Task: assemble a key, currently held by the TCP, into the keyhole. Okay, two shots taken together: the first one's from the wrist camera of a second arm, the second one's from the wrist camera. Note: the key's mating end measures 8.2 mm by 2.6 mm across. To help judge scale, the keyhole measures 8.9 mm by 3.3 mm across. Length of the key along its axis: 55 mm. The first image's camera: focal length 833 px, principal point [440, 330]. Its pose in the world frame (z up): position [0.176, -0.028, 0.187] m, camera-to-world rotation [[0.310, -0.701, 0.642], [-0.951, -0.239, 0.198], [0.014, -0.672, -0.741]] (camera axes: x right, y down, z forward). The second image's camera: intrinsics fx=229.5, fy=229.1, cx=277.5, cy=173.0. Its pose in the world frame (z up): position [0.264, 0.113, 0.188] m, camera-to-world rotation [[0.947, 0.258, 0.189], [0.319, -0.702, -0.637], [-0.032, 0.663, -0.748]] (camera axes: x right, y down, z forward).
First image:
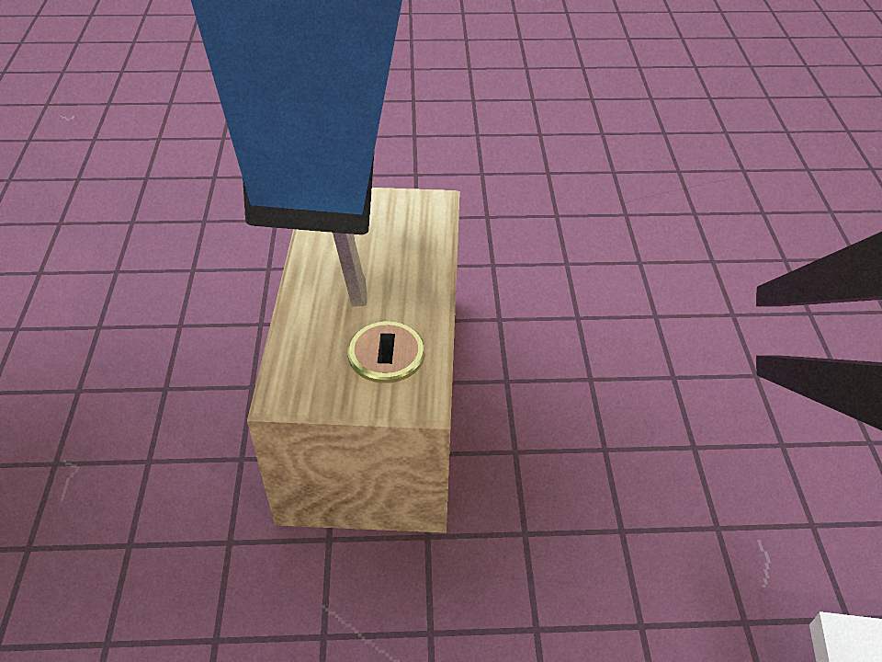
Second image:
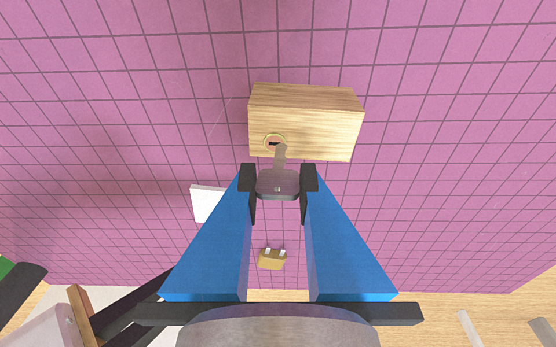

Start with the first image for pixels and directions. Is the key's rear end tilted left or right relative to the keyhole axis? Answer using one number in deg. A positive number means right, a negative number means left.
-6.3
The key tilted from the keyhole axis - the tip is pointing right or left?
right
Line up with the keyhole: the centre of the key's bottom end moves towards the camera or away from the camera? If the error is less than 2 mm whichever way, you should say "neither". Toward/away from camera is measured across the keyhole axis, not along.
towards
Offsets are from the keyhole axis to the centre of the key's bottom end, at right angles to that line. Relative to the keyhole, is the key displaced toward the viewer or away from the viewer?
Away from the viewer
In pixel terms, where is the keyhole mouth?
[386, 348]
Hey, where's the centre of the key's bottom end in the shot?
[361, 301]
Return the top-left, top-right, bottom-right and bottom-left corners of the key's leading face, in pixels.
[355, 297], [367, 297], [366, 305], [354, 306]
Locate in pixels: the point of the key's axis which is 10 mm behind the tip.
[353, 269]
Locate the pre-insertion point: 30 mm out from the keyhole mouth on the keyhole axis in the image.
[381, 247]
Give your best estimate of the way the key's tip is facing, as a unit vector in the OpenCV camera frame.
[0.09, 0.64, 0.76]
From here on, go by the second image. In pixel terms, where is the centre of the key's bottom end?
[282, 144]
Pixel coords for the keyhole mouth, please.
[274, 143]
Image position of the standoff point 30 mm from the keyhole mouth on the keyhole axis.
[272, 170]
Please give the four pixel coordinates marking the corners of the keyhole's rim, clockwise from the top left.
[268, 141], [280, 142], [280, 145], [268, 145]
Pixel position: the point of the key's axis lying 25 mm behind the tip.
[280, 164]
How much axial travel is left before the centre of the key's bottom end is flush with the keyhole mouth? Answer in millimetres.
9 mm
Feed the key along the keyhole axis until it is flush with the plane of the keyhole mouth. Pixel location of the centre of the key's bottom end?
[282, 137]
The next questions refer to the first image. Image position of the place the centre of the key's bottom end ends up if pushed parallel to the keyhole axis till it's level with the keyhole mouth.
[363, 329]
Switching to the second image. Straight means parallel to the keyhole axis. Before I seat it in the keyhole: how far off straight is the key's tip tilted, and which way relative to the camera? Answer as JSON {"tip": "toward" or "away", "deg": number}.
{"tip": "away", "deg": 6.0}
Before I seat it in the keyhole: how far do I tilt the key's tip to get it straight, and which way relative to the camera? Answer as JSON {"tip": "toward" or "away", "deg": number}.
{"tip": "toward", "deg": 6.0}
